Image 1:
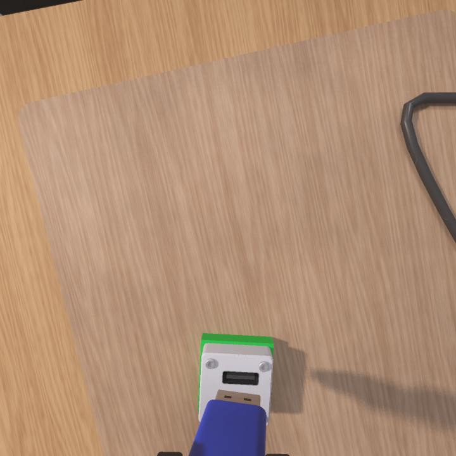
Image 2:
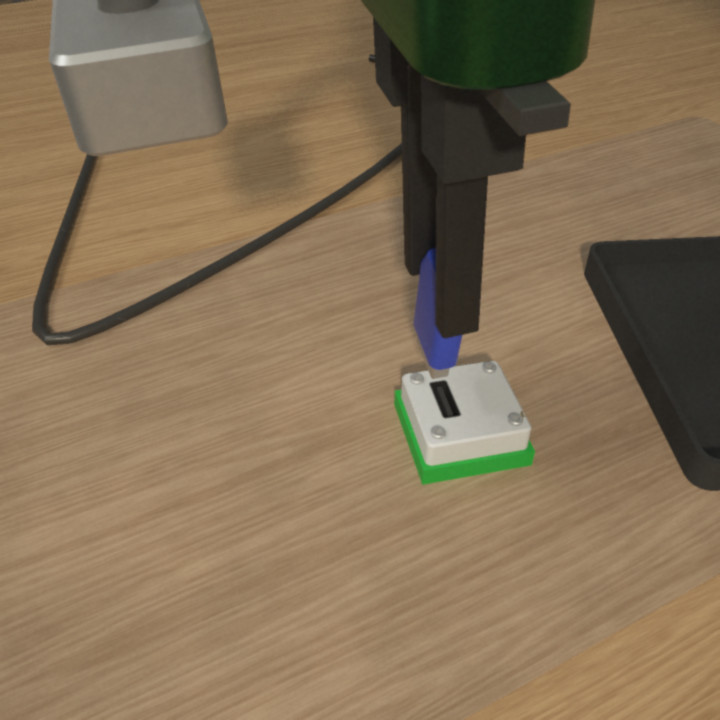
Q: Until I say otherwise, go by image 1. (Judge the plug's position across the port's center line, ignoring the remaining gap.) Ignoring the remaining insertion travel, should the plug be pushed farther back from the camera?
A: Yes.

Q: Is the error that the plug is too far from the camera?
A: No

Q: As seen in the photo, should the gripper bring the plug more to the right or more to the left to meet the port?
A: It should bring it more to the right.

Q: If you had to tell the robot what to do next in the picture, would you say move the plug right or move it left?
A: I'd say move it right.

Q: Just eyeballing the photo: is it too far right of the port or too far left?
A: It's too far left.

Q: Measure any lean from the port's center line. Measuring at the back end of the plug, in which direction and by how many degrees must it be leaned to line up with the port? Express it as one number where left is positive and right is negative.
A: -9°

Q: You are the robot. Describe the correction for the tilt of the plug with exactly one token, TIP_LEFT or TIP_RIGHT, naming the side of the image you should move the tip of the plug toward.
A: TIP_LEFT

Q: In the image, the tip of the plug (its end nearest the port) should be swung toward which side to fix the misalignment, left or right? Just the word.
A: left
